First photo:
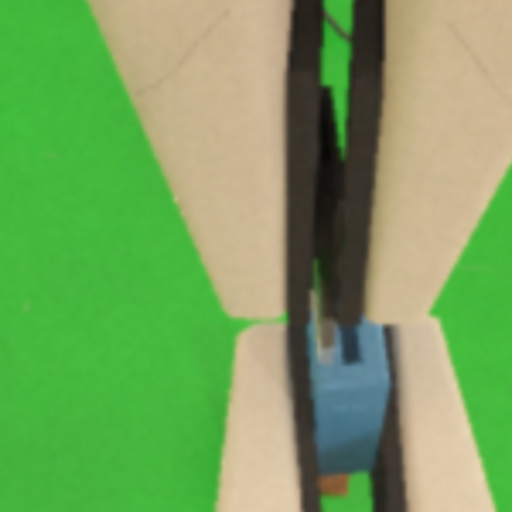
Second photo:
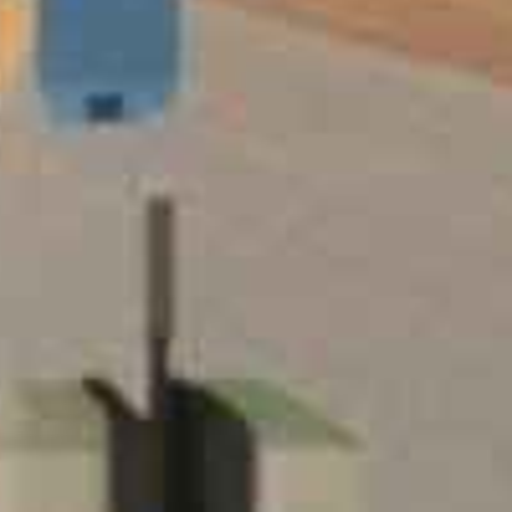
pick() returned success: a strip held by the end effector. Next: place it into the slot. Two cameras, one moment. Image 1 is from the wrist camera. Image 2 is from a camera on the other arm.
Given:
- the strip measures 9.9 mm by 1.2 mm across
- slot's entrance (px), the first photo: [345, 311]
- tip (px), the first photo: [320, 315]
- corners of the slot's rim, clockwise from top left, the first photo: [330, 264], [348, 263], [361, 360], [342, 362]
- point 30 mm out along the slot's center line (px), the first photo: [367, 114]
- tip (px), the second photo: [158, 127]
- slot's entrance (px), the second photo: [106, 109]
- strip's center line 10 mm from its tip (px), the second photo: [158, 339]
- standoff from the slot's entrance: 0.9 mm
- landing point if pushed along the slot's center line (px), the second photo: [158, 108]
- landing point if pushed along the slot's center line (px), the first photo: [319, 320]

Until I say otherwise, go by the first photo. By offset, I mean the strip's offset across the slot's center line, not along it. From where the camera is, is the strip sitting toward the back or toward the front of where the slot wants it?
front

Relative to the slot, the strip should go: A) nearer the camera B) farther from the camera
B

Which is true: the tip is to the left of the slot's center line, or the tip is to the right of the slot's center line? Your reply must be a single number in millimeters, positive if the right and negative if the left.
-2.4

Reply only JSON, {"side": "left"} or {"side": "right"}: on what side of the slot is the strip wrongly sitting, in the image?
{"side": "left"}

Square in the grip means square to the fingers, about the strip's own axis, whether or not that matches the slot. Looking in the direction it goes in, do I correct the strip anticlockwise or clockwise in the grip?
clockwise

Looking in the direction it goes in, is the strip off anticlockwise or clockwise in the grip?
anticlockwise

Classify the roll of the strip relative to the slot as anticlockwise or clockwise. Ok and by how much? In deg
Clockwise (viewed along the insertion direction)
0°

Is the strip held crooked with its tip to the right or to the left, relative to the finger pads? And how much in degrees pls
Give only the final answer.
1° left

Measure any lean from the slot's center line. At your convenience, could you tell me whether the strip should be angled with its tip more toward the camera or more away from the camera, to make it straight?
Toward

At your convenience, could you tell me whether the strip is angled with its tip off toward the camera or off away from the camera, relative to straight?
Away

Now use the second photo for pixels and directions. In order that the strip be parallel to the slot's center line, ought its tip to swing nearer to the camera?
yes
